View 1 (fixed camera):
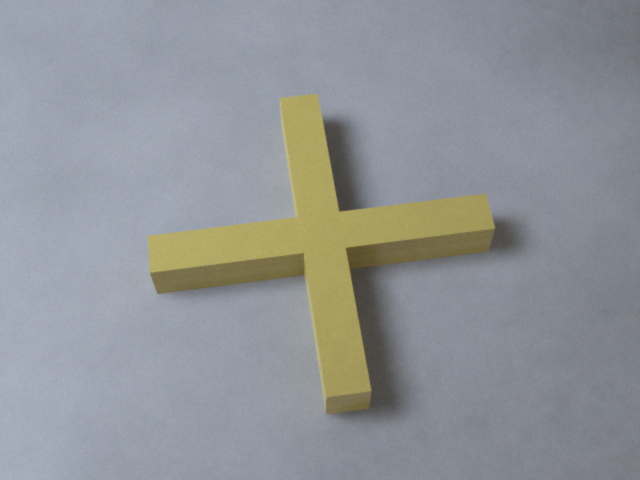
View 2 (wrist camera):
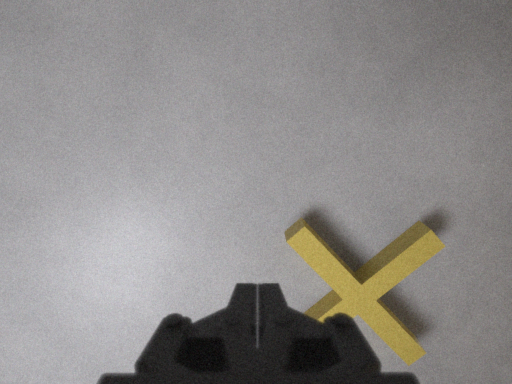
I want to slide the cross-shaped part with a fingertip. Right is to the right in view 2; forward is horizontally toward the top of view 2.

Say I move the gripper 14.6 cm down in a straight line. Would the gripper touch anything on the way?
No.
